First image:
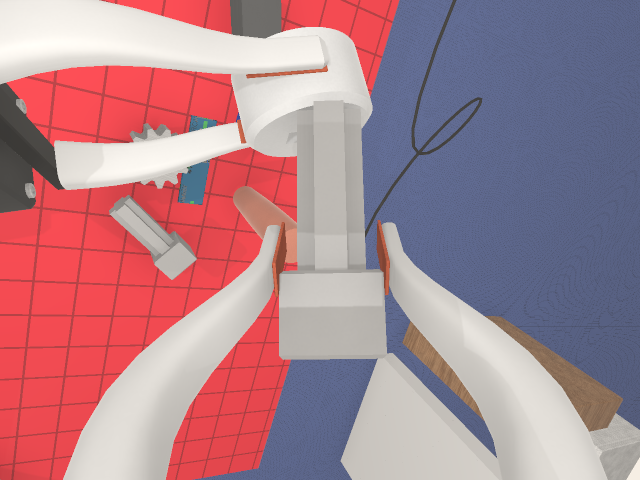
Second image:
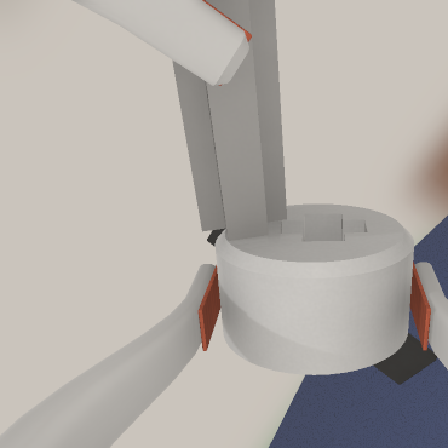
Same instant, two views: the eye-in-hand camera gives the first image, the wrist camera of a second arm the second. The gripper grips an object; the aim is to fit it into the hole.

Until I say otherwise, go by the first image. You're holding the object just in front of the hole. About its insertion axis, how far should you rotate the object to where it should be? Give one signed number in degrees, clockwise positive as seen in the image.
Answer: +14°

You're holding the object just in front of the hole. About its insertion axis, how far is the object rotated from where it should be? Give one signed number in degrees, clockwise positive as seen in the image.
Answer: -14°

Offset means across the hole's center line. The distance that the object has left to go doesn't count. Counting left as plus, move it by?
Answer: 6 mm

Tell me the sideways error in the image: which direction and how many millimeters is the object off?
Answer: Right, 6 mm

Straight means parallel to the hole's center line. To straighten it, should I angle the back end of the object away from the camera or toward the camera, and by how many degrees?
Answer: Away from the camera, 5 degrees

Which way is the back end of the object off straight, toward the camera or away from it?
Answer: Toward the camera, by 5°.

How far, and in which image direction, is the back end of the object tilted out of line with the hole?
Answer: 13° to the left

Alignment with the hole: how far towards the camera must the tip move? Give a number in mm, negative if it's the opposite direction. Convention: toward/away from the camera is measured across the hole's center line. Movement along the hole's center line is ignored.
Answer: -17

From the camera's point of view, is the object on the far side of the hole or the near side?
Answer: The near side

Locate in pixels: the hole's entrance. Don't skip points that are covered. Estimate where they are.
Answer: [314, 134]

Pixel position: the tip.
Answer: [329, 116]

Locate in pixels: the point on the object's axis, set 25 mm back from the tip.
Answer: [330, 193]

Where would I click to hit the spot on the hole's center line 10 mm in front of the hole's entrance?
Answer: [321, 161]

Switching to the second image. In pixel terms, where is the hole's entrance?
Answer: [323, 226]

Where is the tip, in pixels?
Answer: [242, 215]

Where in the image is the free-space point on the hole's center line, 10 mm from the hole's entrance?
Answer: [323, 183]

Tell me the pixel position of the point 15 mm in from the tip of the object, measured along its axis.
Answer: [235, 154]

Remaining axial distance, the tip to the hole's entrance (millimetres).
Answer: 3 mm

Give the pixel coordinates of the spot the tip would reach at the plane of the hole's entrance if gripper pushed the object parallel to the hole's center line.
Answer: [243, 226]

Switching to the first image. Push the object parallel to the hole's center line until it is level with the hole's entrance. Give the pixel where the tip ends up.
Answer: [326, 108]
